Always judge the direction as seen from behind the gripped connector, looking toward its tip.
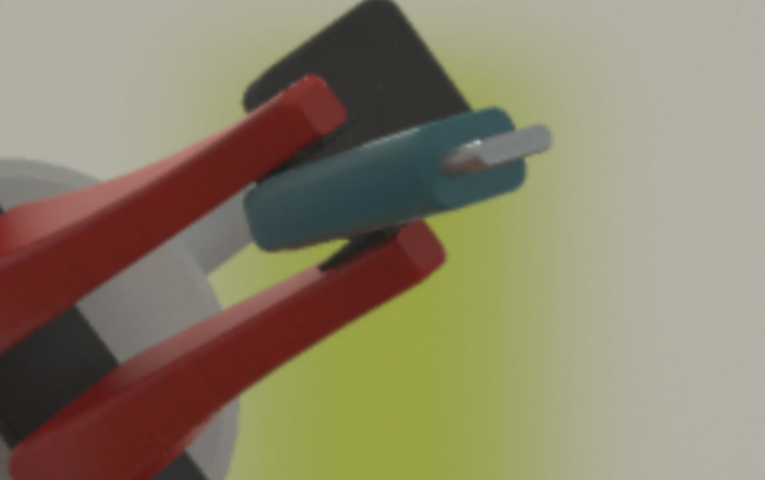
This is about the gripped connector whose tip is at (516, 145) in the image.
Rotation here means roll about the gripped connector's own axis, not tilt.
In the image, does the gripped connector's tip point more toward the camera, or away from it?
Toward
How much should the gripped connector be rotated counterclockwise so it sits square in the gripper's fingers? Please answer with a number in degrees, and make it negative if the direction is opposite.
-19
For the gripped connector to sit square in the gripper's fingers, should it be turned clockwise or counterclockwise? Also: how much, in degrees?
19 deg clockwise
